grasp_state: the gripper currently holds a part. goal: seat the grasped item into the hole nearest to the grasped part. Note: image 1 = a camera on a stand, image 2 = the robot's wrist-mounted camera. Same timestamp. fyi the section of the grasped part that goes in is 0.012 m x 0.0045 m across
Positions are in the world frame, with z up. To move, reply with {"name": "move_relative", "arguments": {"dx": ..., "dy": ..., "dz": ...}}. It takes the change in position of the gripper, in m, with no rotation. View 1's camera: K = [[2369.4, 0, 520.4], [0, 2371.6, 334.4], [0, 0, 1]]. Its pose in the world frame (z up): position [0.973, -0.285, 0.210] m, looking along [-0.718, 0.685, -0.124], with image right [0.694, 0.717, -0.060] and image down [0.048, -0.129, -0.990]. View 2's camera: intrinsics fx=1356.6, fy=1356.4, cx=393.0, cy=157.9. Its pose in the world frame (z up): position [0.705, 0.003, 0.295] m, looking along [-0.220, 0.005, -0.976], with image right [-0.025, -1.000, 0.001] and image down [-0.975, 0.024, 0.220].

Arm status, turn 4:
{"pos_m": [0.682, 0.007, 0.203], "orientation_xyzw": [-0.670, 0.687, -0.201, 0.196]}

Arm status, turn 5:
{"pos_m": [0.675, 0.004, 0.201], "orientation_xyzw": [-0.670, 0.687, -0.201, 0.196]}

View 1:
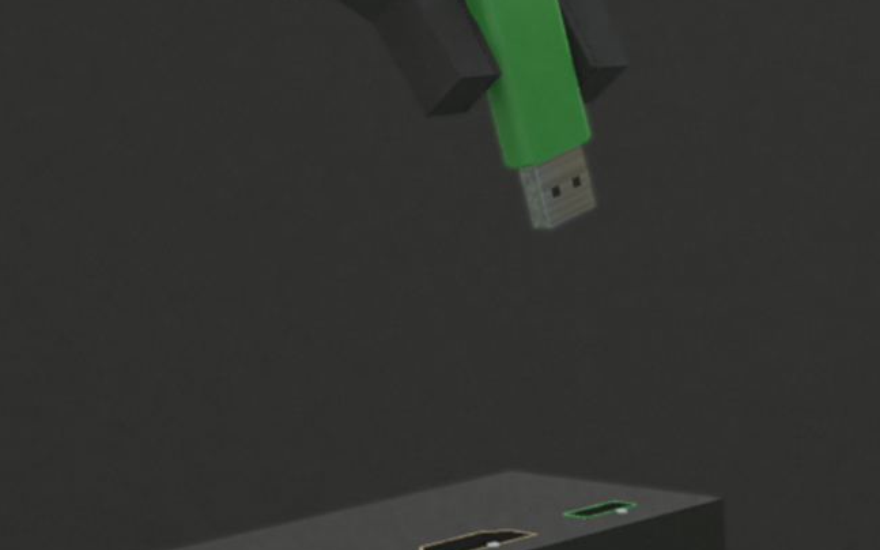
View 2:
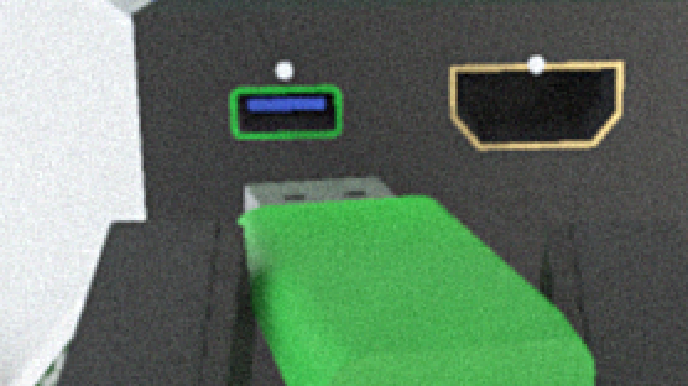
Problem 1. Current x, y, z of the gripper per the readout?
[0.675, 0.004, 0.201]

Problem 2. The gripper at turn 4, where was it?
[0.682, 0.007, 0.203]

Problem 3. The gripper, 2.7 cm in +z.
{"name": "move_relative", "arguments": {"dx": 0.000, "dy": 0.000, "dz": 0.027}}

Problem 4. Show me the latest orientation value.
[-0.670, 0.687, -0.201, 0.196]
